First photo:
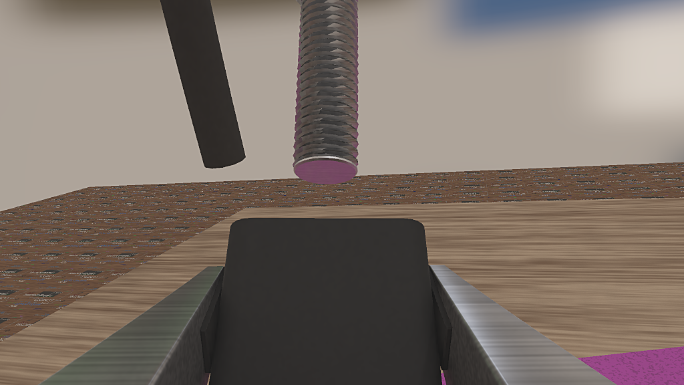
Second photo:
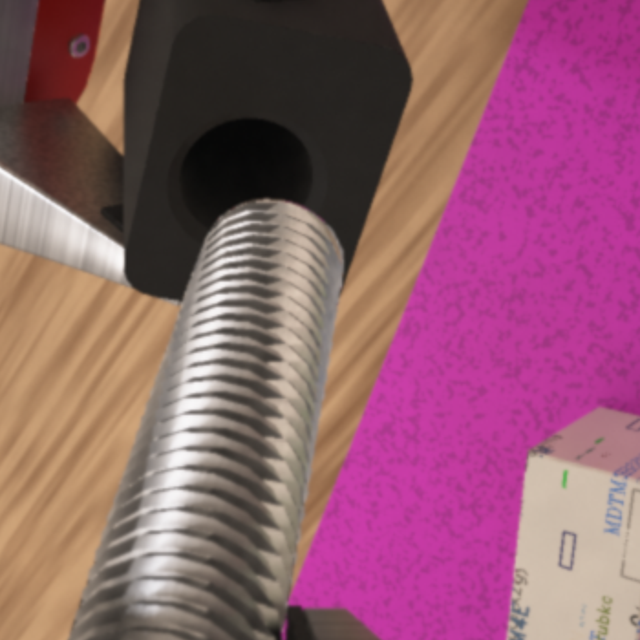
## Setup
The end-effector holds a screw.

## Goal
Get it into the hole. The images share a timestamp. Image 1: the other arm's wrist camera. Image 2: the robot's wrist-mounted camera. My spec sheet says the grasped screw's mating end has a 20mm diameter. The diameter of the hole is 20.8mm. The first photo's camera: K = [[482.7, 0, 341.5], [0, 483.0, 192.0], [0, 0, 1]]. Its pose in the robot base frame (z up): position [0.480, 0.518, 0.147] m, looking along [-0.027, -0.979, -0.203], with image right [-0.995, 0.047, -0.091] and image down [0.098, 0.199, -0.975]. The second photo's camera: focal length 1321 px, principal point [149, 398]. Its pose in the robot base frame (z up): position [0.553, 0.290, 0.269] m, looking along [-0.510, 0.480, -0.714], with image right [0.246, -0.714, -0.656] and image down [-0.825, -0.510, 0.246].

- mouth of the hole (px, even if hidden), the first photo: [333, 248]
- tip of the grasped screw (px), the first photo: [325, 172]
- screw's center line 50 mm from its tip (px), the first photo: [328, 35]
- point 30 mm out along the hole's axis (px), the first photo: [333, 158]
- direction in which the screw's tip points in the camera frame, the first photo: [-0.01, 0.93, -0.36]
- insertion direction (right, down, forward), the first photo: [0.01, 0.84, -0.55]
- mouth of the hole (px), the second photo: [247, 185]
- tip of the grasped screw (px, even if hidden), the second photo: [272, 260]
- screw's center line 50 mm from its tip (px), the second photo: [215, 485]
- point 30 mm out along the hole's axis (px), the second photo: [263, 291]
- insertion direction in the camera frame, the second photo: [-0.01, -0.61, 0.80]
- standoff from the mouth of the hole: 2.55 cm
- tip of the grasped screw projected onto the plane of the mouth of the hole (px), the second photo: [257, 173]
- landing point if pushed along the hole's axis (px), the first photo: [324, 250]
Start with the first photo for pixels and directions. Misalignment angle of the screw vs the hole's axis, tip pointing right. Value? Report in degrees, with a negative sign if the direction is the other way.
-1
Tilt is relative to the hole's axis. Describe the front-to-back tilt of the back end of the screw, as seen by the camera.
Leaning toward the camera
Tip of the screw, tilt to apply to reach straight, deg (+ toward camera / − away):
12°
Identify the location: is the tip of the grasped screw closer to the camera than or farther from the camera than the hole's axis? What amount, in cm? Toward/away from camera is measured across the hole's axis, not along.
farther, 0.11 cm
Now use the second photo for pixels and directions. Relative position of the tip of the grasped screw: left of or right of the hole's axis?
right
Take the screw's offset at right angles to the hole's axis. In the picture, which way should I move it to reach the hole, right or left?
left
